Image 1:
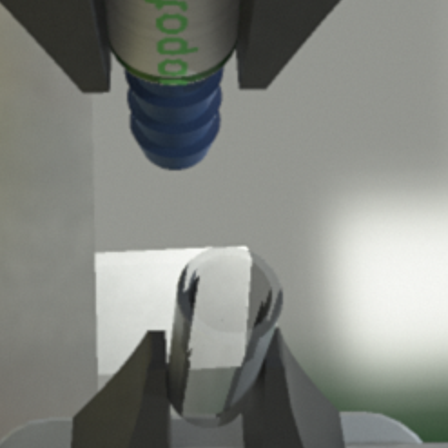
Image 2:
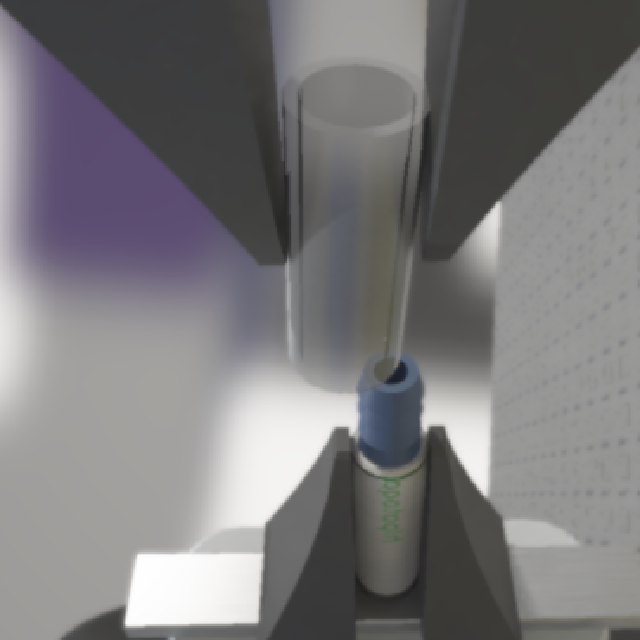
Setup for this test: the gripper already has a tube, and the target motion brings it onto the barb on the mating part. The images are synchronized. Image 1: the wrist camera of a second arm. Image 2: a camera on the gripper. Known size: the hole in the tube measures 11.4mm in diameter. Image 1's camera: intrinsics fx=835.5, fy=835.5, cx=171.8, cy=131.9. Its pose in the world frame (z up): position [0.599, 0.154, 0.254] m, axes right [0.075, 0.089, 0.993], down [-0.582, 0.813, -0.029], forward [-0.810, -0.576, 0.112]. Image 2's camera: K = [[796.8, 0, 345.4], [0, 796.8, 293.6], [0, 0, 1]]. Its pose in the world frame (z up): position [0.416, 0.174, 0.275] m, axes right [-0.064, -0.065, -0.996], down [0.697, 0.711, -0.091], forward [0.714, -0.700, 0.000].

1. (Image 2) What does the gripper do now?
Swing the tube's back end 3 degrees left, pivoting on its leading end. Move the tube 6.6 mm right and 12.1 mm away from the camera. Then slide it straight on.
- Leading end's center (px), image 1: x=230, y=292
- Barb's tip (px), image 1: x=175, y=141
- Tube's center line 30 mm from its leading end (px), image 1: x=211, y=369
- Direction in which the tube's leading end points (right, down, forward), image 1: [0.04, -0.58, -0.82]
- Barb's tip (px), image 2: x=391, y=370
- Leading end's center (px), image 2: x=344, y=350
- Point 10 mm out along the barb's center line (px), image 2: x=392, y=328
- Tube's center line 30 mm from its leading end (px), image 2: x=353, y=160
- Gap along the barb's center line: 19.0 mm
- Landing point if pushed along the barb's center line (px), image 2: x=347, y=435
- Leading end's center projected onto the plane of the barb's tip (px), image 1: x=236, y=224
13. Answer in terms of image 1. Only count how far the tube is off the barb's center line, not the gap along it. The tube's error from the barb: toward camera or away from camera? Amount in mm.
Toward camera, 11.4 mm.
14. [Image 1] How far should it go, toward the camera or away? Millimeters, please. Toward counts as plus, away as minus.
-11.4 mm
